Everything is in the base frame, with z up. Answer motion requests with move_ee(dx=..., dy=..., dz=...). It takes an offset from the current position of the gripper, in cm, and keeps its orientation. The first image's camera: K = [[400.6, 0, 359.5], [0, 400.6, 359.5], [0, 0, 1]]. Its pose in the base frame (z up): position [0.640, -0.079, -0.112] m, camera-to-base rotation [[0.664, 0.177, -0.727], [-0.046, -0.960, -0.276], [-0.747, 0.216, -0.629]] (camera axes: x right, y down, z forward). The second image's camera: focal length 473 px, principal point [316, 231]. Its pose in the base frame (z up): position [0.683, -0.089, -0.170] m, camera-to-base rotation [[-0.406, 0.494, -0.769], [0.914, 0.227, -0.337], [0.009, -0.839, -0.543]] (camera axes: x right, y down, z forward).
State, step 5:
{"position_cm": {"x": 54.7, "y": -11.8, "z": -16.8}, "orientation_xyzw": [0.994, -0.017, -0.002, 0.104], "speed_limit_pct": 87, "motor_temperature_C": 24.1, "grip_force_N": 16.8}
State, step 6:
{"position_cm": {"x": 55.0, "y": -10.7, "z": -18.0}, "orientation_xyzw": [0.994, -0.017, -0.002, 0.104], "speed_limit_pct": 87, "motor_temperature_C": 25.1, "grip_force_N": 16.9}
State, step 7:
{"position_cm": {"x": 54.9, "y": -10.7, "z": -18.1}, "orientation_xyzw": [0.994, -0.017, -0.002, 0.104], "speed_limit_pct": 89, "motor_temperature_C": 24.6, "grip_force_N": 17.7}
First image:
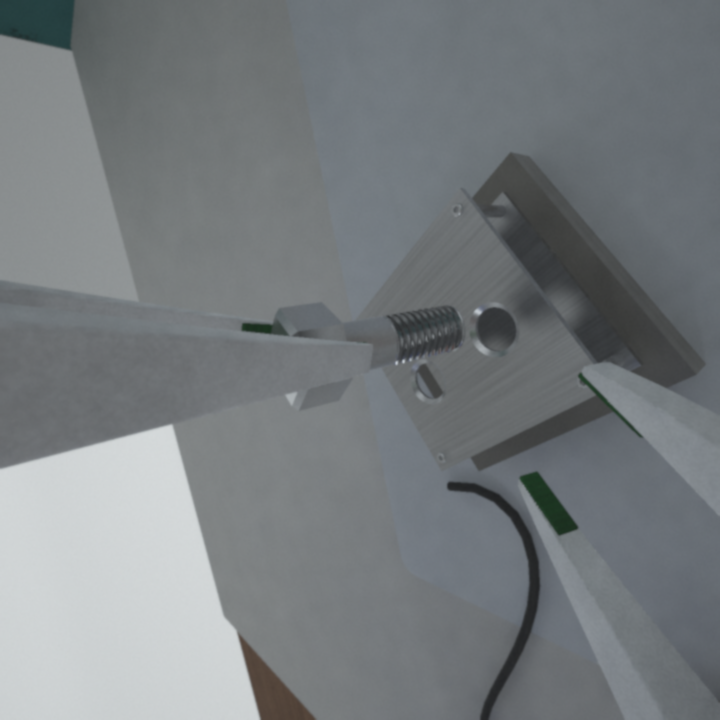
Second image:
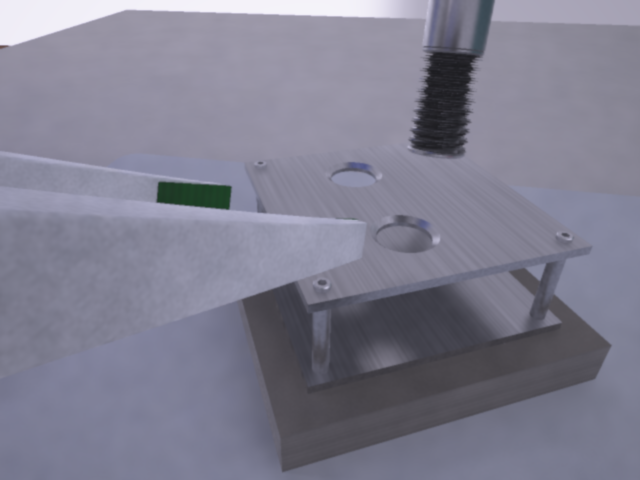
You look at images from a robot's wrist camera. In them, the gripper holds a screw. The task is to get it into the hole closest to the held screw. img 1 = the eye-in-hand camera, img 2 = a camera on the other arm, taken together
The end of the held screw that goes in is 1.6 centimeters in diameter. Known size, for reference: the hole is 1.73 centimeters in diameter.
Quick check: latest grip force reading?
17.7 N

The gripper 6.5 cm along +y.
move_ee(dx=0.0, dy=6.5, dz=0.0)

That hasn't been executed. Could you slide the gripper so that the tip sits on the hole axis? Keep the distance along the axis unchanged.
move_ee(dx=0.0, dy=-0.6, dz=0.0)
